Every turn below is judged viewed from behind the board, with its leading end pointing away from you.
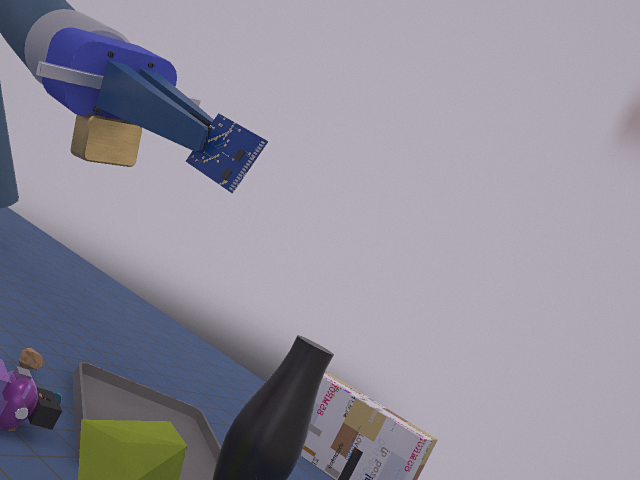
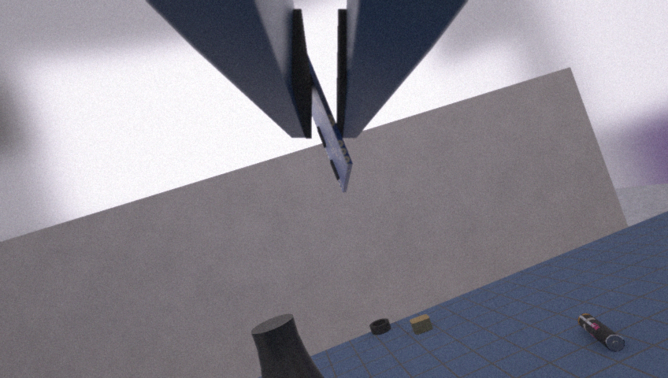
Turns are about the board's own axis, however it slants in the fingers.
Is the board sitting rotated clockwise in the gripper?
no
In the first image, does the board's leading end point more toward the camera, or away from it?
toward
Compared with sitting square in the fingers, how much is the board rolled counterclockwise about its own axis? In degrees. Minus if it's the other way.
22
